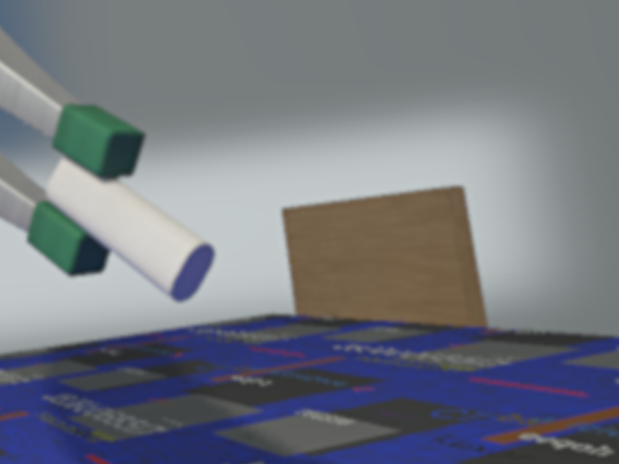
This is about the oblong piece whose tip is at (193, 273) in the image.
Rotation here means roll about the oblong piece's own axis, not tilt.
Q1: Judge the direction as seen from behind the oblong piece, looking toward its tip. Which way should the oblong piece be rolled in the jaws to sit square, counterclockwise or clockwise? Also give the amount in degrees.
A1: Clockwise, 15.7°
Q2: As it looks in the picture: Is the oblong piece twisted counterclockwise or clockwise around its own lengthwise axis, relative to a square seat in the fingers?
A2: Clockwise
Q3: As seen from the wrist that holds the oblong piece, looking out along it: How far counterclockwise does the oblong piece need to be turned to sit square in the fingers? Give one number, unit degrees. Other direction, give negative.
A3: -15.7
